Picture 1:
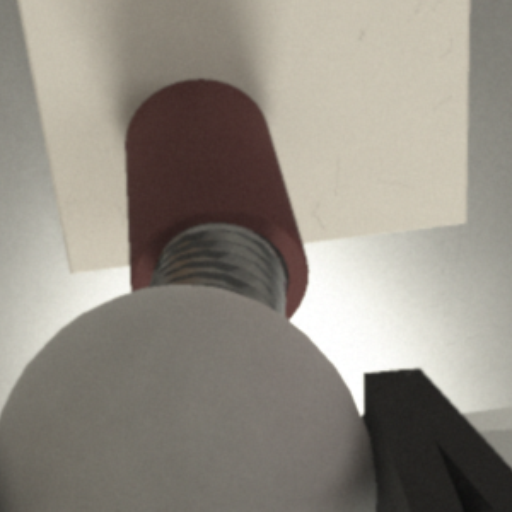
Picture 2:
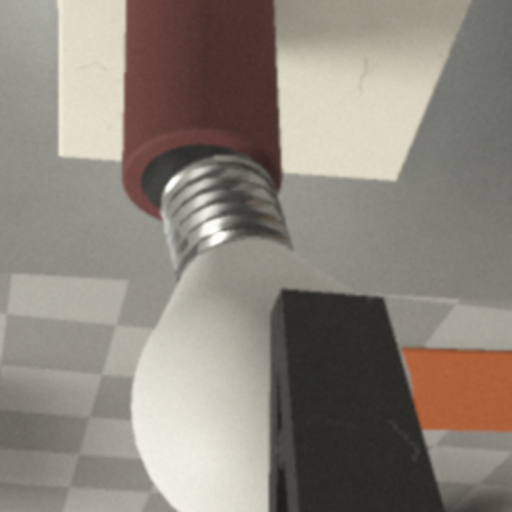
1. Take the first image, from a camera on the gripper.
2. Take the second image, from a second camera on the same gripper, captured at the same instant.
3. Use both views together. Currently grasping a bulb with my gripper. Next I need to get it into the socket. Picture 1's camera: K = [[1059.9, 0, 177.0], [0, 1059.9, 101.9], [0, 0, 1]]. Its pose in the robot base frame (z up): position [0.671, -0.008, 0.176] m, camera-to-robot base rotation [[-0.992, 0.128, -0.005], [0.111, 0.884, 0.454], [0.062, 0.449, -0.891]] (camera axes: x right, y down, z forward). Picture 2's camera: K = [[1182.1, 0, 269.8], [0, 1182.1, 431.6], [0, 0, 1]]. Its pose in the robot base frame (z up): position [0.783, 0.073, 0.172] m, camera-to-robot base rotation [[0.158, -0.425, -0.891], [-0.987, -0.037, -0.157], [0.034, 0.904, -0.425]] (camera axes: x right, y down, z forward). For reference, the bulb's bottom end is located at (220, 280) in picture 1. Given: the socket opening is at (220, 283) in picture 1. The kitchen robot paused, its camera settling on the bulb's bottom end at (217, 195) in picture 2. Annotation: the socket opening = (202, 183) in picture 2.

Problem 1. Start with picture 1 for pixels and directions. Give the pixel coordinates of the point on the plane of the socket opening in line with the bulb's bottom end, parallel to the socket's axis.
(218, 270)
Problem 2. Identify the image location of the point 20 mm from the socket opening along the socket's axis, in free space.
(242, 419)
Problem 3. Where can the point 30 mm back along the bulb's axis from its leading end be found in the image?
(183, 469)
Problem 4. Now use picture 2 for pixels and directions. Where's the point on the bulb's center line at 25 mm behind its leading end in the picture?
(260, 359)
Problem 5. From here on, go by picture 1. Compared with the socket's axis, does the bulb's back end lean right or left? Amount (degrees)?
left, 10°
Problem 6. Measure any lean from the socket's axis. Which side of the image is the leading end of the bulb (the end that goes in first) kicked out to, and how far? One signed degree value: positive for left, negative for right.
-10°
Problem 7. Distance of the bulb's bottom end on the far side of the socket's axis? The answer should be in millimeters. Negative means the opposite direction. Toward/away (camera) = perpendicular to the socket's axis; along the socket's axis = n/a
-1.7
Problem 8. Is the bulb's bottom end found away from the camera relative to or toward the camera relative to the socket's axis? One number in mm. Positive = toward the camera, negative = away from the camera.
1.7
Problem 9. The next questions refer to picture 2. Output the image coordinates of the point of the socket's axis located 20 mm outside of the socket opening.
(204, 330)
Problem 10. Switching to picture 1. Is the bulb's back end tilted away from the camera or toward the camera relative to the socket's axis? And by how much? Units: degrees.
toward, 9°
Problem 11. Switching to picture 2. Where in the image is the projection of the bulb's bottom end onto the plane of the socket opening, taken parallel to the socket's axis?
(216, 184)
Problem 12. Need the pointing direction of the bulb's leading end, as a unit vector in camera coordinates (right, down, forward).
[-0.21, -0.81, 0.55]
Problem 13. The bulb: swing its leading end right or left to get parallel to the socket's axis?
right
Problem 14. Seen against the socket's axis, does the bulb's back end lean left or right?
right
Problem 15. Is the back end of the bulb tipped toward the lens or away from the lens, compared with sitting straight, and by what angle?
Toward the lens, 9°
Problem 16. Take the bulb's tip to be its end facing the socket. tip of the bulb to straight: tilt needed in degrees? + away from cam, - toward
-9°
